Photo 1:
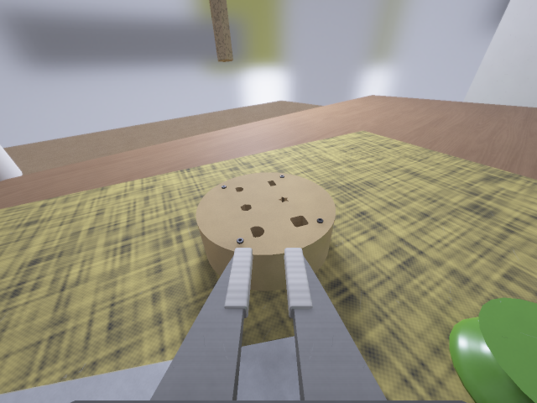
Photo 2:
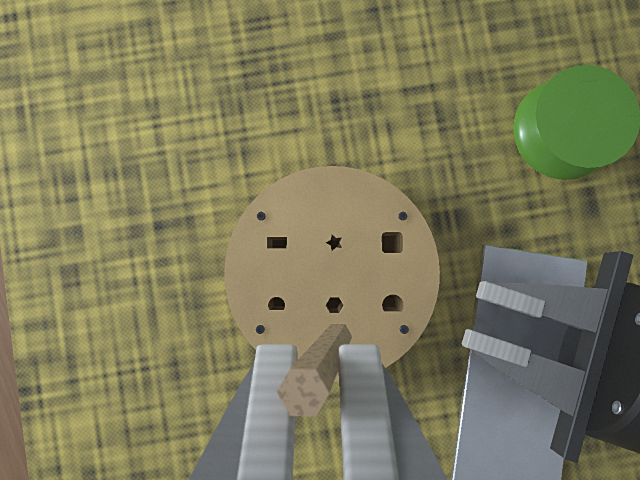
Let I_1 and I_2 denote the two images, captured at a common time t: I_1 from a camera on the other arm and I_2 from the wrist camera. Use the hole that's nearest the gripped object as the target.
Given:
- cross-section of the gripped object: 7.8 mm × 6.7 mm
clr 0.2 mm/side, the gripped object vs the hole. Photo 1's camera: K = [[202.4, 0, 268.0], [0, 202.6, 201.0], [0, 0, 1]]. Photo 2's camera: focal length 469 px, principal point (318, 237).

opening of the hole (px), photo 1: (246, 207)
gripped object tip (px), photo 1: (225, 60)
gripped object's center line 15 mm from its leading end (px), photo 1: (220, 19)
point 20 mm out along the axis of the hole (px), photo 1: (243, 182)
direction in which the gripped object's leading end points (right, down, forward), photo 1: [0.06, 0.89, 0.46]
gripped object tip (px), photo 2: (338, 336)
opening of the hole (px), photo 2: (334, 305)
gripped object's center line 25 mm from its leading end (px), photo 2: (328, 351)
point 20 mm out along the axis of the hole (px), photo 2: (336, 309)
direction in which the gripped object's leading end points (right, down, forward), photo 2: [0.13, 0.07, 0.99]
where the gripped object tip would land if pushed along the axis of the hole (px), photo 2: (330, 309)
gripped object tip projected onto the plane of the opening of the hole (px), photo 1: (243, 206)
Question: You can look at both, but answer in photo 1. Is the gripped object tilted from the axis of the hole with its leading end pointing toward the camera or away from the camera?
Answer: toward
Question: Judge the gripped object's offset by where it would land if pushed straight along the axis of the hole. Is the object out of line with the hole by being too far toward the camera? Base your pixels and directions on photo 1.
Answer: No
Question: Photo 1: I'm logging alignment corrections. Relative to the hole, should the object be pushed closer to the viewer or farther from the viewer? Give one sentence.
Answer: It should be pushed closer to the viewer.
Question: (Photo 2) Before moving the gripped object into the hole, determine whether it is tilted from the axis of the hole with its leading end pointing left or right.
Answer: right
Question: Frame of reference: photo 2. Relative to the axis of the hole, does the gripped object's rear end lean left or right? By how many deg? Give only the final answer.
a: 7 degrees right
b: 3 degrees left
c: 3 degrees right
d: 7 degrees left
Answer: d
